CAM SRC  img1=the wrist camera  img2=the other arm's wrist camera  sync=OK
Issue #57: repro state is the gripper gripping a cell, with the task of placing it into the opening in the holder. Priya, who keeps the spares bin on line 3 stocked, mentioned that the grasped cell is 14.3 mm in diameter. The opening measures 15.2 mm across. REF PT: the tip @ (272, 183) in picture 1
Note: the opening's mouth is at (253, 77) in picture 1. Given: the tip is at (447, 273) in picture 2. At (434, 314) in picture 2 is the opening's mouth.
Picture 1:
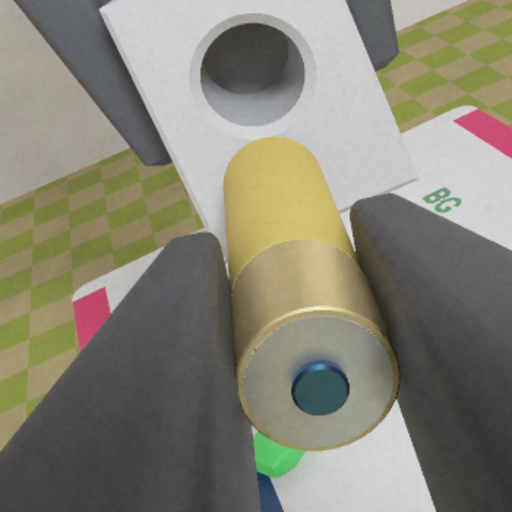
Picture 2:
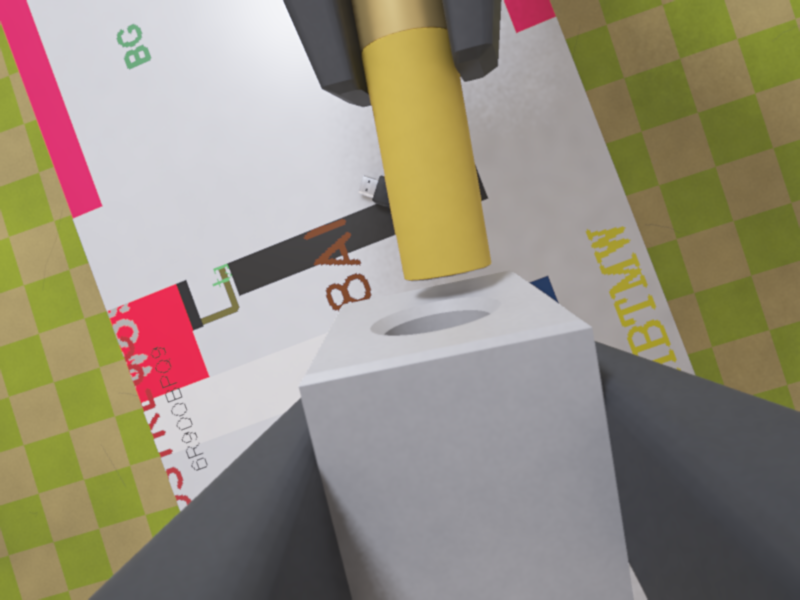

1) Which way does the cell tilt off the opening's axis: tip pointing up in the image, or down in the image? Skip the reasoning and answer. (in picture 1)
up
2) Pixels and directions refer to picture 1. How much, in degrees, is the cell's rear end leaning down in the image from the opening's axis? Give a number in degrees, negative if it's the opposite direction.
3
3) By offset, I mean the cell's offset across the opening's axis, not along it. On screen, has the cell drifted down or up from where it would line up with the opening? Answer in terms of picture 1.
Down
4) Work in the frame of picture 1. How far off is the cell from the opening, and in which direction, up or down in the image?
14.8 mm down
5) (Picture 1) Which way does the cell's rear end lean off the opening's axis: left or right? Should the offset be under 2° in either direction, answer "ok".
ok
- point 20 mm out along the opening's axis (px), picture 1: (262, 105)
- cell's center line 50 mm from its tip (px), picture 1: (318, 383)
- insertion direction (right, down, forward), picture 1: [-0.03, -0.23, 0.97]
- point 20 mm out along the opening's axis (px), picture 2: (405, 169)
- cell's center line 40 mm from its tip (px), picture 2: (401, 16)
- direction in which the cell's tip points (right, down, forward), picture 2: [0.19, 0.97, 0.13]
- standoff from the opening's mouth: 3.1 mm
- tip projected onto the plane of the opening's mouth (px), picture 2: (451, 291)
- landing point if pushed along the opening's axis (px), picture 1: (271, 177)
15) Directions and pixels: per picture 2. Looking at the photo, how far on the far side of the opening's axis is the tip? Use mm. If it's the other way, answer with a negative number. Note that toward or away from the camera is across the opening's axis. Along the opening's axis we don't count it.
14.8
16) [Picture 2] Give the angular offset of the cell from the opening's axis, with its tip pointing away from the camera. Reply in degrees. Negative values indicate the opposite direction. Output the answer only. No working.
-3
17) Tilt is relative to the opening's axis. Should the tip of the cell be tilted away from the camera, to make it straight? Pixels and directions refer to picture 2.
Yes
